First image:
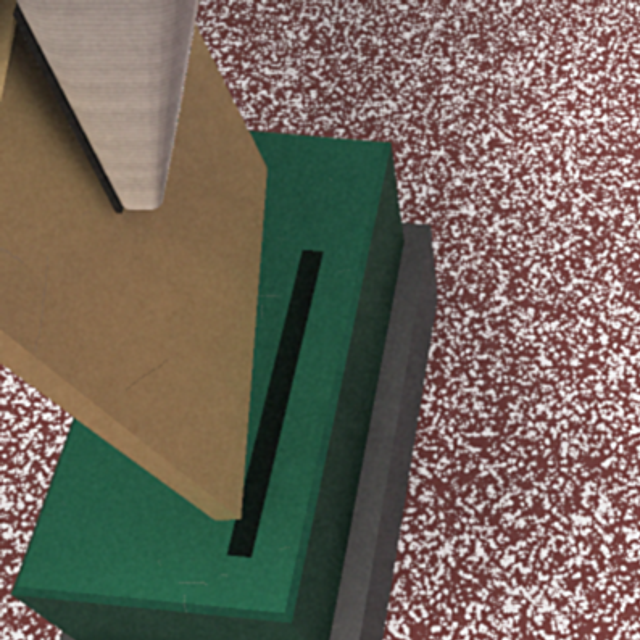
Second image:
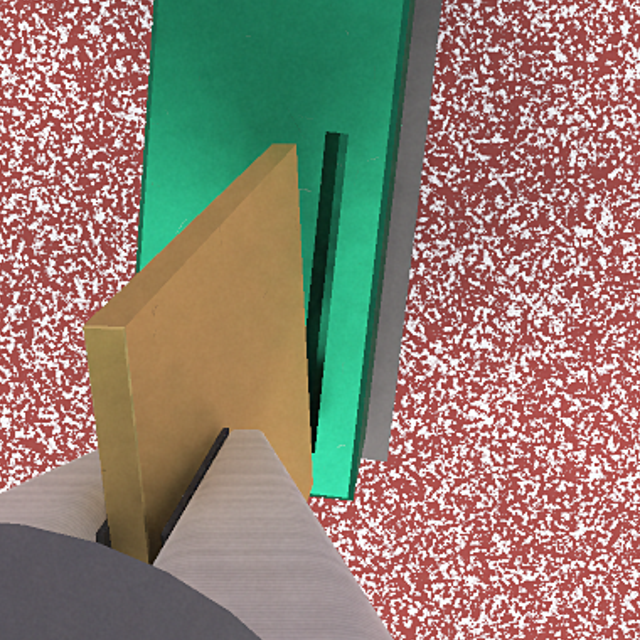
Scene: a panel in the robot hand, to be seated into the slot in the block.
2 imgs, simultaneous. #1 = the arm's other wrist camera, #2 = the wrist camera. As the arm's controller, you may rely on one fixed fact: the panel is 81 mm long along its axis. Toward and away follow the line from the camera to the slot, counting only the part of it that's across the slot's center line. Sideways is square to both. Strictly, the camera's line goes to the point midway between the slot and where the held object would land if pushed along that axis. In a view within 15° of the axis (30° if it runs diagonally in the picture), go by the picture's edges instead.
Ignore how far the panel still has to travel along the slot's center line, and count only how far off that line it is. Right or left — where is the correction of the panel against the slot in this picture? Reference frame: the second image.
Right
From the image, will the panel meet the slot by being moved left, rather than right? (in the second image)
No
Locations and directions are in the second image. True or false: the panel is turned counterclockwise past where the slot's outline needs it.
True
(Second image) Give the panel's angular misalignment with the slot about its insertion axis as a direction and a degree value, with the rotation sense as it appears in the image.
anticlockwise 6.9 deg
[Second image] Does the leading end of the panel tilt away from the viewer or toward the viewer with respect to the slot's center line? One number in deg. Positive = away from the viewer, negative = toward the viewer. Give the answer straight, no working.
-8.5
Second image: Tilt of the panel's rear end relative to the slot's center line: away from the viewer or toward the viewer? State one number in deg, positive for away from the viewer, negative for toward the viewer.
8.5
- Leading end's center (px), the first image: (243,332)
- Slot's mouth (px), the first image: (279,390)
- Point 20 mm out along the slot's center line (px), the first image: (257,336)
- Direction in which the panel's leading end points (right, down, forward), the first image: [0.05, 0.37, 0.93]
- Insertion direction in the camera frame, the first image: [-0.02, 0.49, 0.87]
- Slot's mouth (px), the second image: (320,297)
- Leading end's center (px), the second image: (294,323)
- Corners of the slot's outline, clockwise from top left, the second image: (325,131), (348,134), (315,453), (293,450)
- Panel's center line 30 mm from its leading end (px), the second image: (254,397)
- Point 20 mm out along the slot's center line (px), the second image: (307,323)
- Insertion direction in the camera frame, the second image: [0.00, -0.18, 0.98]
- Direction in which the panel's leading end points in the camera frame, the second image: [0.07, -0.31, 0.95]
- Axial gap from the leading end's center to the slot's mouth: 21 mm
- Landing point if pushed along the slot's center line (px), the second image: (308,295)
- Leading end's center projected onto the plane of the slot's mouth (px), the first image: (267,389)
